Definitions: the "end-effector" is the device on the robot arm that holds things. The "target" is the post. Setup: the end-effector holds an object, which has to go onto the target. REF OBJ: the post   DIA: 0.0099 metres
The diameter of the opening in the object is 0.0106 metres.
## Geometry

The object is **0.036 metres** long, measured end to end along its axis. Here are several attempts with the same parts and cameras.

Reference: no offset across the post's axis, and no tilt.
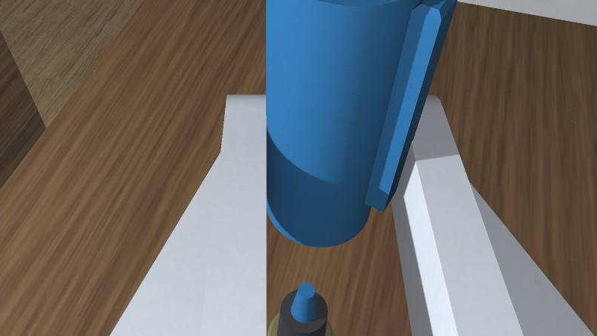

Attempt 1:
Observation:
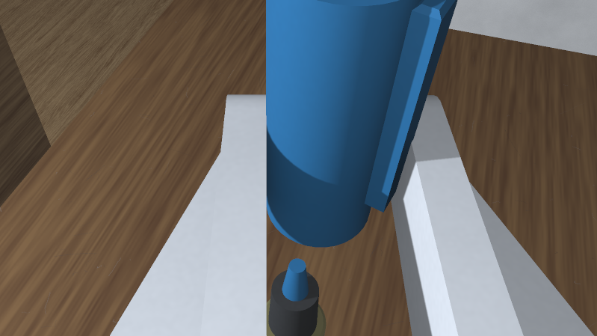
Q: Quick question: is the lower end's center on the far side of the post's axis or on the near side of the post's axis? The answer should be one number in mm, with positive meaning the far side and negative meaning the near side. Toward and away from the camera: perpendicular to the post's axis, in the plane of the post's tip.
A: -4.6

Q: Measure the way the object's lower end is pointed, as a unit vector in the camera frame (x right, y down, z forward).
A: [-0.02, 0.61, 0.79]

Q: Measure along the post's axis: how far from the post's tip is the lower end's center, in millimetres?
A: 23.2 mm

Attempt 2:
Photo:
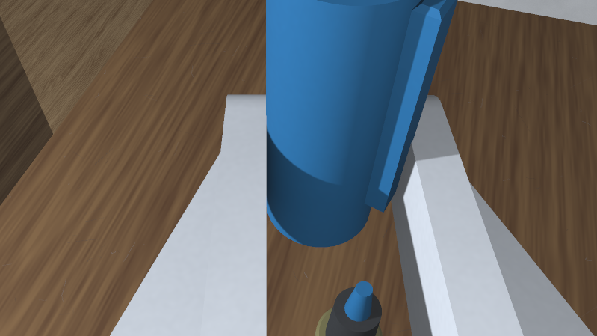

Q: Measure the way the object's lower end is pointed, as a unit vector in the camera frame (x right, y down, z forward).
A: [-0.02, 0.61, 0.79]

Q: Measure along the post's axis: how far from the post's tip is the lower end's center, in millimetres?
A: 25.0 mm

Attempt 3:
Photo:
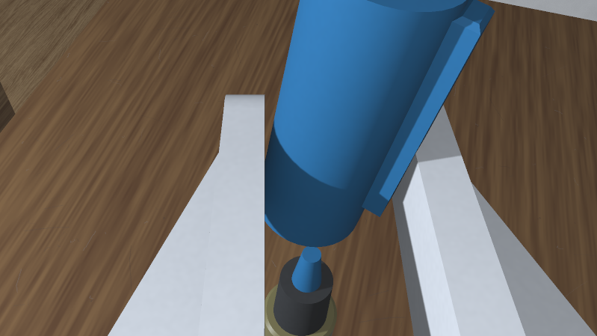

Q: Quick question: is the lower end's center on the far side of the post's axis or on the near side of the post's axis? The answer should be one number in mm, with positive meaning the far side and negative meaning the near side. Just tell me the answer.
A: 0.5

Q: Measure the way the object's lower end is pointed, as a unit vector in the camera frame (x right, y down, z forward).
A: [-0.16, 0.60, 0.79]

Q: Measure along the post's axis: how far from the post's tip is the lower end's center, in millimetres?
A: 12.3 mm

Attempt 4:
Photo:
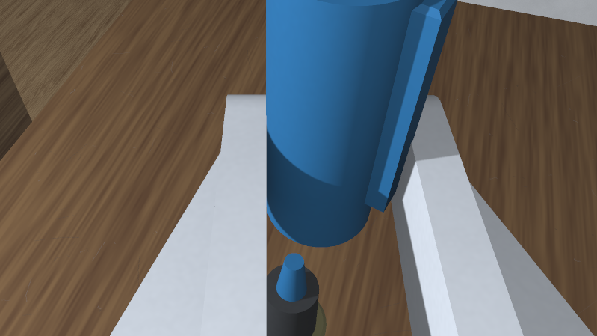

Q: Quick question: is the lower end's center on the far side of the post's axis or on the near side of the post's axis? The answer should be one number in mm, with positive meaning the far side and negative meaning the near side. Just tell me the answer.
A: 3.0

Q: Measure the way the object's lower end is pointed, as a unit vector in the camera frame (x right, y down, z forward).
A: [-0.02, 0.61, 0.79]

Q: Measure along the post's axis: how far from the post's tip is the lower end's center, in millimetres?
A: 11.0 mm

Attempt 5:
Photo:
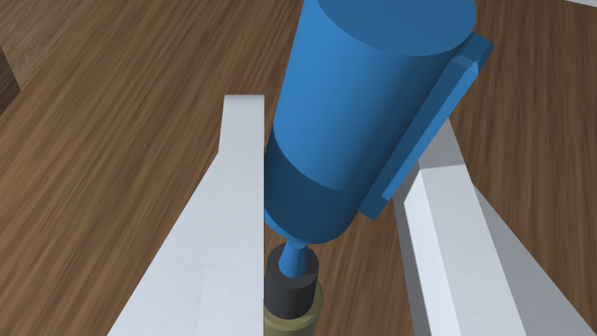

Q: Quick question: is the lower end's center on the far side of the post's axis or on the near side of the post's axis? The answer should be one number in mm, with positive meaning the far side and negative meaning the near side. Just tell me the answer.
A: -0.1

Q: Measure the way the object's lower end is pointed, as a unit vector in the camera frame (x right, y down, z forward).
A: [-0.16, 0.50, 0.85]

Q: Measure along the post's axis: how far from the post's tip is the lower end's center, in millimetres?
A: 12.2 mm

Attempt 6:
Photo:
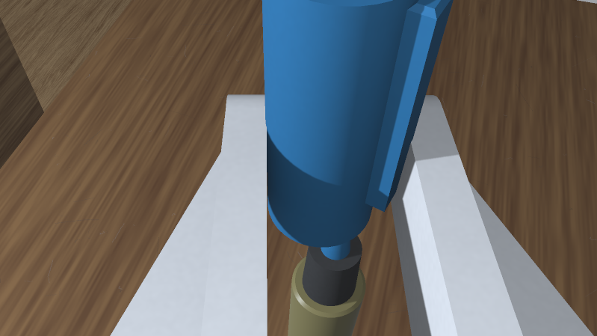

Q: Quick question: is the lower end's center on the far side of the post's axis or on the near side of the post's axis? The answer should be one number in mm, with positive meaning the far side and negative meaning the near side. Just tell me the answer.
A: -4.3

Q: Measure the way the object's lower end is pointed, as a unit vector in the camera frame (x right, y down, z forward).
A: [0.00, 0.61, 0.79]

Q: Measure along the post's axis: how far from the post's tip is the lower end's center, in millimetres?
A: 9.2 mm

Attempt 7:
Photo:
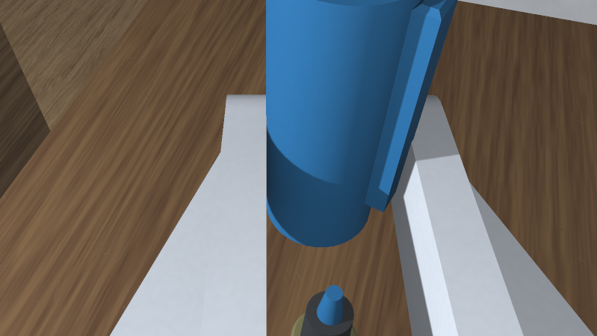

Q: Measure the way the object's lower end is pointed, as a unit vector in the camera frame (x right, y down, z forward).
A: [-0.02, 0.61, 0.79]

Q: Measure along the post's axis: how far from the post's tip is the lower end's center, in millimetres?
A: 25.7 mm
